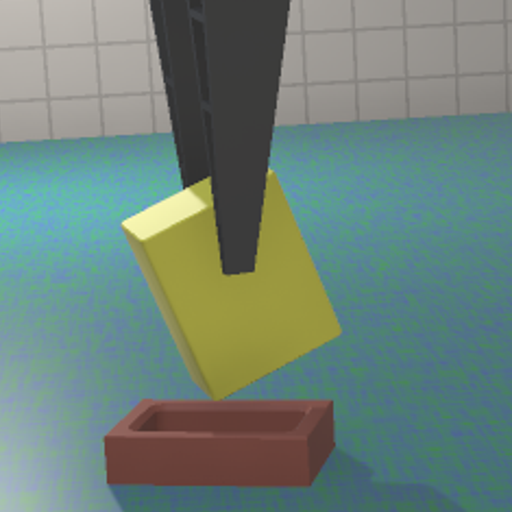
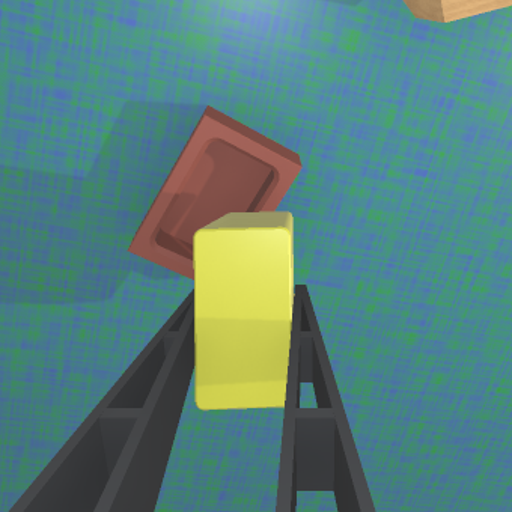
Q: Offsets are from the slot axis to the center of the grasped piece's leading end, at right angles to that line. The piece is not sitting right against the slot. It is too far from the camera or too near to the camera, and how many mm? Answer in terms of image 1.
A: Too far from the camera, by 24 mm.

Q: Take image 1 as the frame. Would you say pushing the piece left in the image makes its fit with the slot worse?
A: No

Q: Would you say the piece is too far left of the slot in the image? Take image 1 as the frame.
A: No

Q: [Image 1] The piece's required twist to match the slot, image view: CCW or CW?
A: CW

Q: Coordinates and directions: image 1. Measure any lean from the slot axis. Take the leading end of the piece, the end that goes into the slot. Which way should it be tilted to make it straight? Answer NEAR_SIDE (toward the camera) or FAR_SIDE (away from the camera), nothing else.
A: NEAR_SIDE

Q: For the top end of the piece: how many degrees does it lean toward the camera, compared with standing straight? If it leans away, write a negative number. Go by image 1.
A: +11°

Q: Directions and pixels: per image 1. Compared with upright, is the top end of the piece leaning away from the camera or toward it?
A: toward

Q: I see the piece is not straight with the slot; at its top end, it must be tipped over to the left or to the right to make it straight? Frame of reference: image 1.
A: It must be tipped to the right.
